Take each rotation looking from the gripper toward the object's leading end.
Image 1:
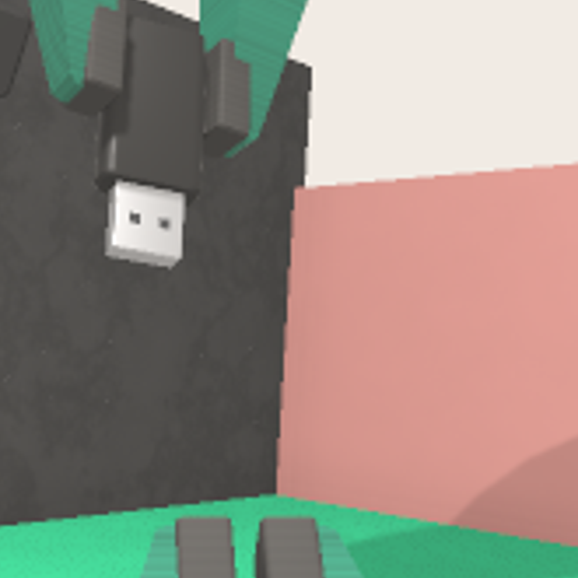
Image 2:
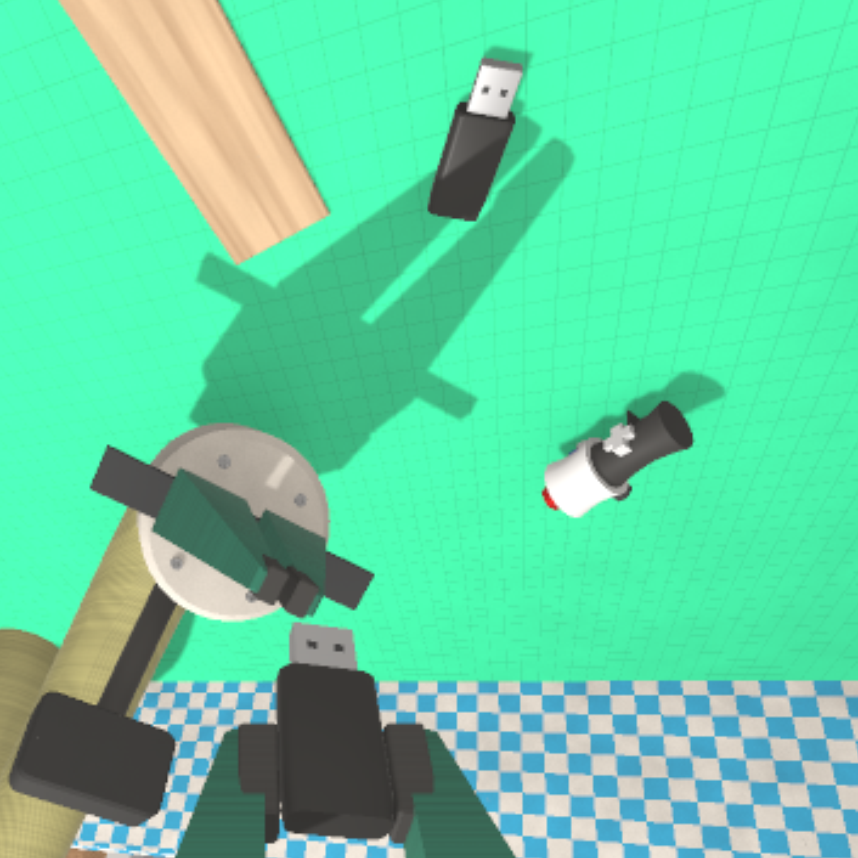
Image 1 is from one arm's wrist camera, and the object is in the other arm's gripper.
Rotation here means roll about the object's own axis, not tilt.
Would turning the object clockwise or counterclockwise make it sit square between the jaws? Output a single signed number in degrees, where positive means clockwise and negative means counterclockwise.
-11
